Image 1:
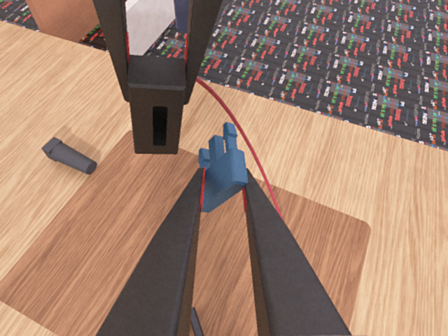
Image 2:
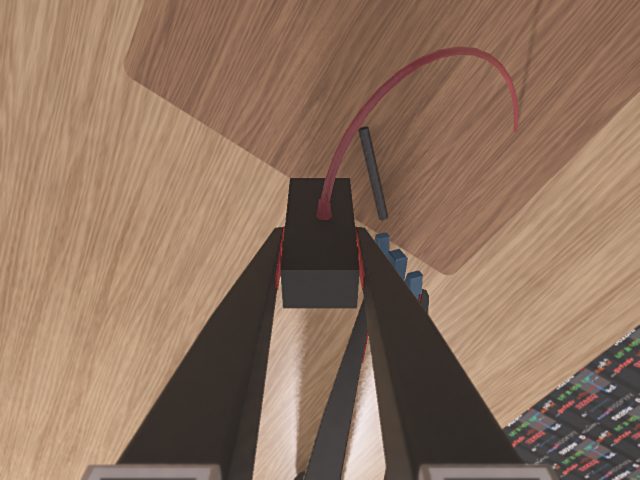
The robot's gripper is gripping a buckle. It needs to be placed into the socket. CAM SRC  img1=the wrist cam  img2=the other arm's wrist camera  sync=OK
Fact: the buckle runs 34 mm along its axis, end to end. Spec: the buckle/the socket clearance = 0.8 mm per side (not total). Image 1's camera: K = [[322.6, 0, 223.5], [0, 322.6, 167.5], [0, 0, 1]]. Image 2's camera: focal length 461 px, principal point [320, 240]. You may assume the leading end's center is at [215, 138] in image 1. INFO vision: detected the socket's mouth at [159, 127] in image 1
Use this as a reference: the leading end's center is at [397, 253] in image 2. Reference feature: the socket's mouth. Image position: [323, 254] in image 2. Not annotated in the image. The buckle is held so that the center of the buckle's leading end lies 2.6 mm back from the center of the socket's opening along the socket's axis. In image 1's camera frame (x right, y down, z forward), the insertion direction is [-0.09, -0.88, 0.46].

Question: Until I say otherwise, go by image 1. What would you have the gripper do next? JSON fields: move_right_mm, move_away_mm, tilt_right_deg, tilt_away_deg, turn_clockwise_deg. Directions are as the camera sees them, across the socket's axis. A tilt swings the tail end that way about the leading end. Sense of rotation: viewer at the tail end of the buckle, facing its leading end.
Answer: {"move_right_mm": -27.2, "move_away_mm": -6.8, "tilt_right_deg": 1, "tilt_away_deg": 1, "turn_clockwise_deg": -21}

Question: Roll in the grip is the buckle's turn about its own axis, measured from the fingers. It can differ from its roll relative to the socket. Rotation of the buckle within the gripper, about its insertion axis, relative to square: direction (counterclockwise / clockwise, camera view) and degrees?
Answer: clockwise, 31°
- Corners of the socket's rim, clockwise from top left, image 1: [152, 105], [168, 106], [165, 146], [152, 145]
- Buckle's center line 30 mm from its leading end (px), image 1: [220, 192]
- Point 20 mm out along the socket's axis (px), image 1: [159, 164]
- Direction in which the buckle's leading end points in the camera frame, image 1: [-0.08, -0.88, 0.47]
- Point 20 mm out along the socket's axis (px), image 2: [323, 294]
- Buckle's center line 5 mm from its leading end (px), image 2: [396, 264]
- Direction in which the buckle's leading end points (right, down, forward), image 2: [0.01, -0.80, -0.60]
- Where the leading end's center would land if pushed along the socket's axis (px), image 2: [398, 248]
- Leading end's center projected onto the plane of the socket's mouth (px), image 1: [215, 133]
